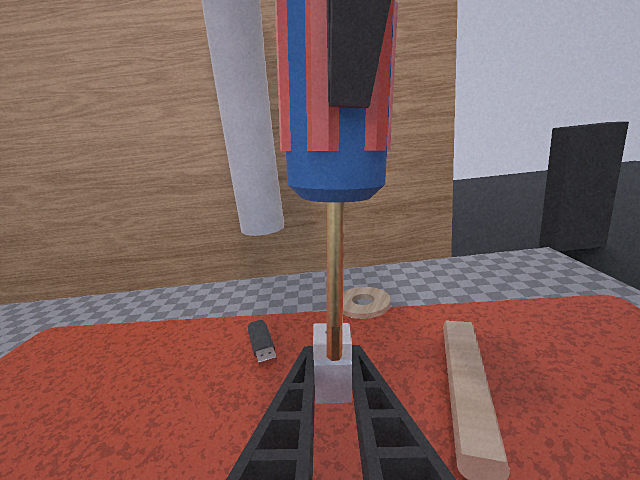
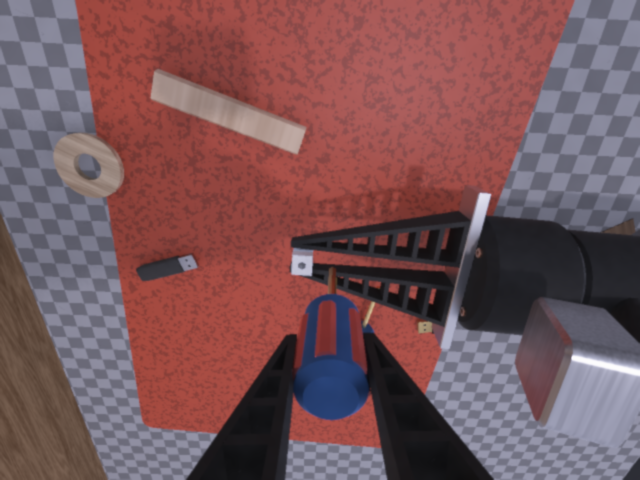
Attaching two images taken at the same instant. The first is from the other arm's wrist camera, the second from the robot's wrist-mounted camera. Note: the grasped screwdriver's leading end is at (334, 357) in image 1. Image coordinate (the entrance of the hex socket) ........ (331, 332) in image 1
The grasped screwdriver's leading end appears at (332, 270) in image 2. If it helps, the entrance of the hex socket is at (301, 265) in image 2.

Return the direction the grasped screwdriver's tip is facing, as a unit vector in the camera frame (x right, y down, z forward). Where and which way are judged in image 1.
[0.00, 0.96, 0.27]
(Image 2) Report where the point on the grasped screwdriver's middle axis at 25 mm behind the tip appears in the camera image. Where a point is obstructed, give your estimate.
(332, 293)
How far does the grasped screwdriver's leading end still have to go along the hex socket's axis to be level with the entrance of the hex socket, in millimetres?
3 mm
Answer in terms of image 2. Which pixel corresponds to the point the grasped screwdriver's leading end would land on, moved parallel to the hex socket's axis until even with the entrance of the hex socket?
(332, 267)
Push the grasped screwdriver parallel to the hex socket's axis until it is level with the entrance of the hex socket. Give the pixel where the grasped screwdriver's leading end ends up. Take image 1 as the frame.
(334, 367)
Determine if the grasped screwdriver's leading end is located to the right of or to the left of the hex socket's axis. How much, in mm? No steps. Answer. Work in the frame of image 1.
1 mm right
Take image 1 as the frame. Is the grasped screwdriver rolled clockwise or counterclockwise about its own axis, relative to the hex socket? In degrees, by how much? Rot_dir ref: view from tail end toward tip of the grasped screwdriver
Unclear from this view: probably between 14 deg clockwise and 16 deg counterclockwise. I'd look again from closer, or from another side.
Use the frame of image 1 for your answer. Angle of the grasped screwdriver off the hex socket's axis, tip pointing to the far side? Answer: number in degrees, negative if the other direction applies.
-2
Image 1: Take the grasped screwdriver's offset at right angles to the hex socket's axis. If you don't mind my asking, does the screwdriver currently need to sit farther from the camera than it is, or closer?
farther
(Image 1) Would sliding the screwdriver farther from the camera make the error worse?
No
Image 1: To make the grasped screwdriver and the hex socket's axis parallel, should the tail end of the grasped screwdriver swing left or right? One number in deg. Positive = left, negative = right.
2
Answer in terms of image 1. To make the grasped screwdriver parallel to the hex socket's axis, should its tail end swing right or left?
left
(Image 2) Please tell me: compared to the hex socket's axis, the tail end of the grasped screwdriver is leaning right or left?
left
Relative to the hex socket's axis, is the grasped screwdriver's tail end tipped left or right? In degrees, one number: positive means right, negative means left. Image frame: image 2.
-2
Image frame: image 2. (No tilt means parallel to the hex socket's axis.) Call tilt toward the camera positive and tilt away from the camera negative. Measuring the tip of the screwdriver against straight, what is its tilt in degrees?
-2°
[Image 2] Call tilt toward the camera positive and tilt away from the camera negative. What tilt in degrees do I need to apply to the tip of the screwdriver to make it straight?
+2°
